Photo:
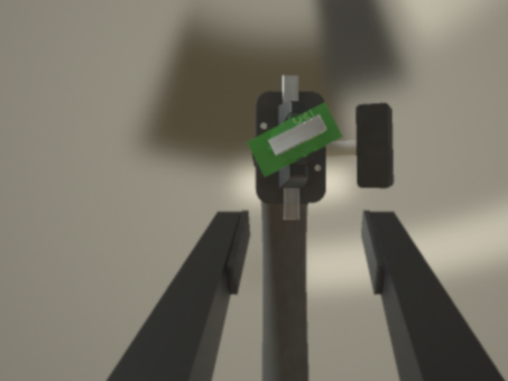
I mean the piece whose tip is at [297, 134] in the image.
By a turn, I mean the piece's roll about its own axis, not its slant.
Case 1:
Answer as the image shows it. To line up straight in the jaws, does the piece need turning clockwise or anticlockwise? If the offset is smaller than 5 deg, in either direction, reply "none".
clockwise
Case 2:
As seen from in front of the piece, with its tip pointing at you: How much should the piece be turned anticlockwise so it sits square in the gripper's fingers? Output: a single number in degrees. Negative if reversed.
-26.8
